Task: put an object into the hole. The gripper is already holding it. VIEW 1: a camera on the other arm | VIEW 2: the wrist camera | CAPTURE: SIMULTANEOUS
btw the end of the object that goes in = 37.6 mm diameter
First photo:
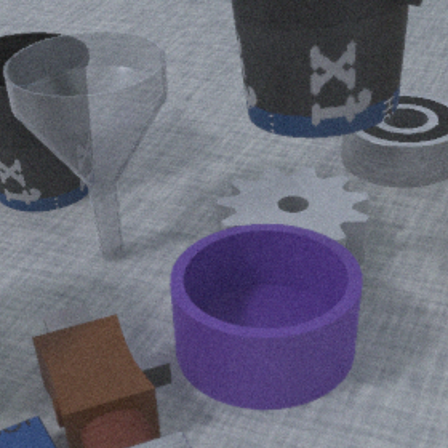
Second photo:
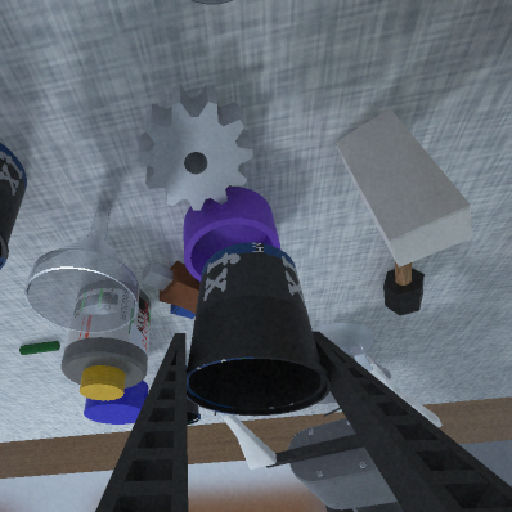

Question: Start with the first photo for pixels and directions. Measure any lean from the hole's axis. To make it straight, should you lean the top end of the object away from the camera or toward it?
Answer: toward
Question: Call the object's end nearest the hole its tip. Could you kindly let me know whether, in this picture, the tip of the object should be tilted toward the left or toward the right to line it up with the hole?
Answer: The tip should be tilted toward the left.
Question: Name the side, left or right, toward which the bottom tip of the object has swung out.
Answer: right
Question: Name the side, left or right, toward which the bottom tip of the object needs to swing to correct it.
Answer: left
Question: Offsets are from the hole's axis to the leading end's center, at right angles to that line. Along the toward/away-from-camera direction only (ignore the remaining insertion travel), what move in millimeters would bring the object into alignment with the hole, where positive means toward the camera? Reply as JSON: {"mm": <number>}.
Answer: {"mm": 21.9}
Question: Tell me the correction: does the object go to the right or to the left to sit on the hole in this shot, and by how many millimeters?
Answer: To the left, 13.1 millimeters
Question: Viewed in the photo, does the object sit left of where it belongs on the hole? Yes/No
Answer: No
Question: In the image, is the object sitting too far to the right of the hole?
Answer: Yes
